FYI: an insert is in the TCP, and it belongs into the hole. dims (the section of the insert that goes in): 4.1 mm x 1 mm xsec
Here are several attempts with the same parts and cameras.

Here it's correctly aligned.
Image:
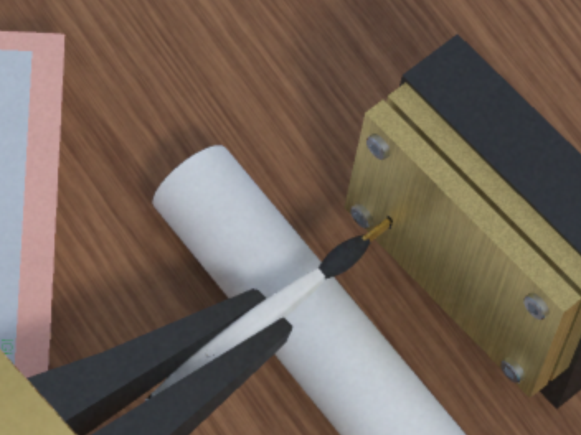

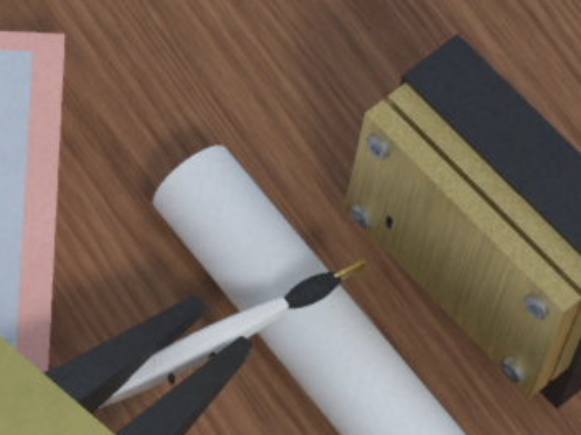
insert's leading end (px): (363, 264)
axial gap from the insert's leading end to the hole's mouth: 10 mm

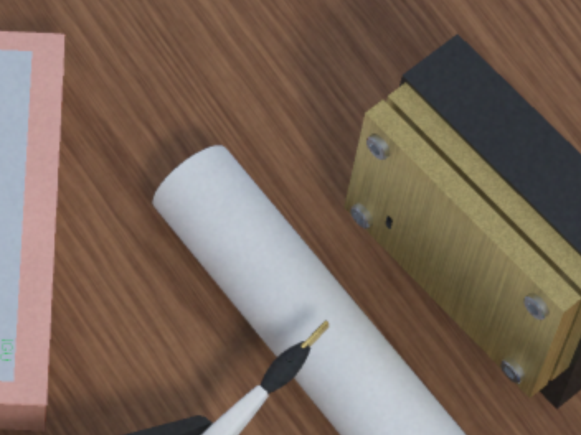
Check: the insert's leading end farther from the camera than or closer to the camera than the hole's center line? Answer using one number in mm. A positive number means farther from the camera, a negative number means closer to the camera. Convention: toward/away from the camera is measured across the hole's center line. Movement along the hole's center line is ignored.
-4
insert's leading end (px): (327, 323)
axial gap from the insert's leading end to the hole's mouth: 26 mm

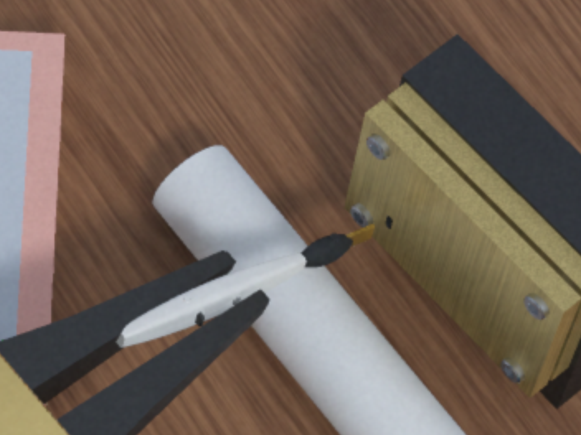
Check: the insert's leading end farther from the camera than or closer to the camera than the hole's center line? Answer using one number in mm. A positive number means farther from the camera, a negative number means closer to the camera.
-3
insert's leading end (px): (371, 231)
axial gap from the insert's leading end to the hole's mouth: 5 mm

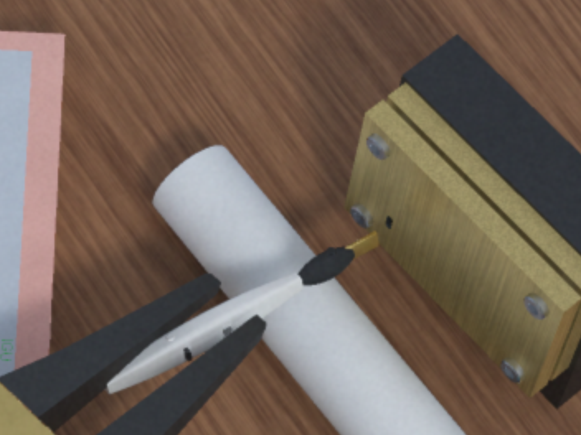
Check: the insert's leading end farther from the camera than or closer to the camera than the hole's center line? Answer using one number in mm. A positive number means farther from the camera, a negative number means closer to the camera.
-3
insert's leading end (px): (376, 238)
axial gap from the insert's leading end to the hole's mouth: 6 mm

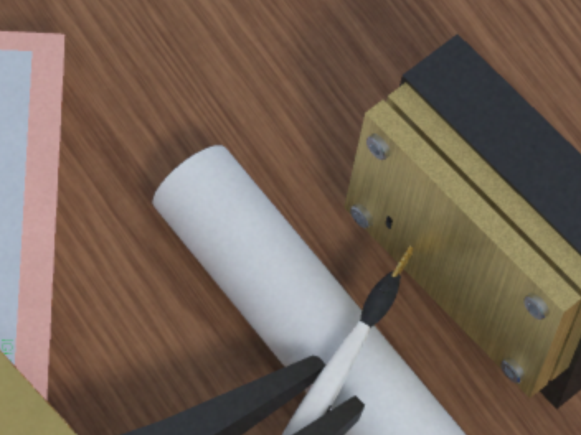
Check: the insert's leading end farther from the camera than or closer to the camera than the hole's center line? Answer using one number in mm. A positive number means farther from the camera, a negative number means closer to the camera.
-2
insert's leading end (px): (411, 249)
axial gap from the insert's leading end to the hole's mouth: 1 mm

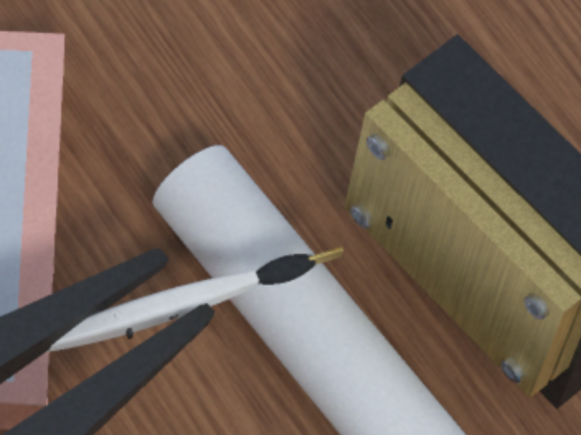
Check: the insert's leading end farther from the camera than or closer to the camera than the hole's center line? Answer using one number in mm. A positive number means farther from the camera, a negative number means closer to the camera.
-3
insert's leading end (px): (341, 251)
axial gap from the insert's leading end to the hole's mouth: 14 mm

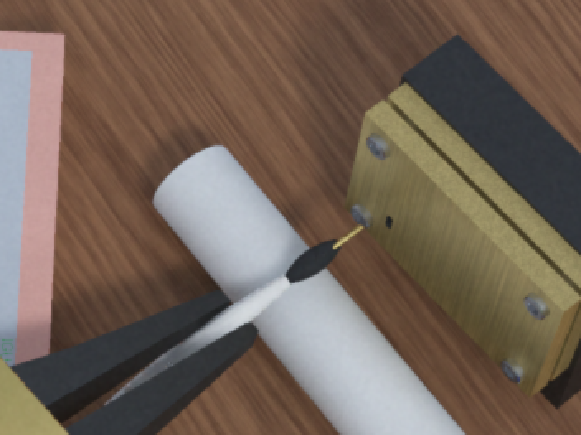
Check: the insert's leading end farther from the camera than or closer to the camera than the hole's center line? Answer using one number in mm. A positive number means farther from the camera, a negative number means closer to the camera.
0
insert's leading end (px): (362, 225)
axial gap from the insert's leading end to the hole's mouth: 5 mm
